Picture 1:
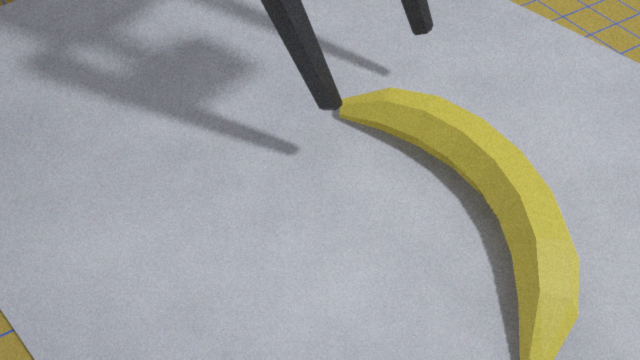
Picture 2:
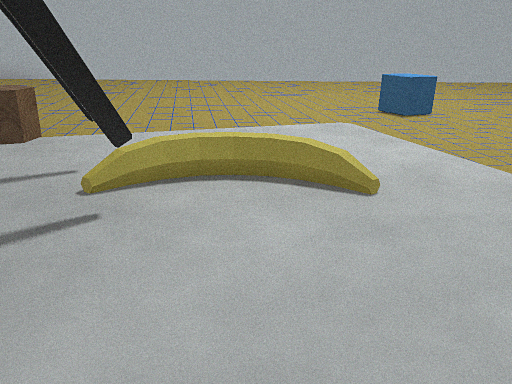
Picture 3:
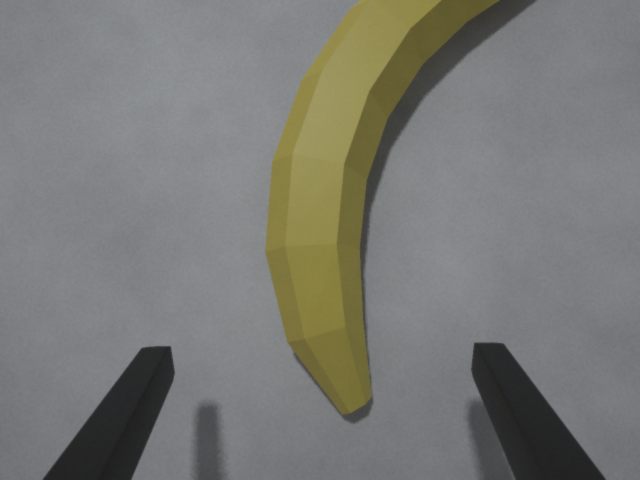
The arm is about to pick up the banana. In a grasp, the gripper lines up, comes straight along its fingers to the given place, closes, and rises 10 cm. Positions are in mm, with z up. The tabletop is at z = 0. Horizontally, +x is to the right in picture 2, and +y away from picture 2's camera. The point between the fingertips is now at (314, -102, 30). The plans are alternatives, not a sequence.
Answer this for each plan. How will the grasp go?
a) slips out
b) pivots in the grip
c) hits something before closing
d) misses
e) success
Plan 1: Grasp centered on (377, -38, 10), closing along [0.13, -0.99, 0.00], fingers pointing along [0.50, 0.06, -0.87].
c
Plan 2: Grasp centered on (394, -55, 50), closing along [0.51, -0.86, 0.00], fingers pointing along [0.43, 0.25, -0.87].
d
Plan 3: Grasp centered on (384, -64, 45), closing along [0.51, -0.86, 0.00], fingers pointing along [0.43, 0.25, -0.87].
d
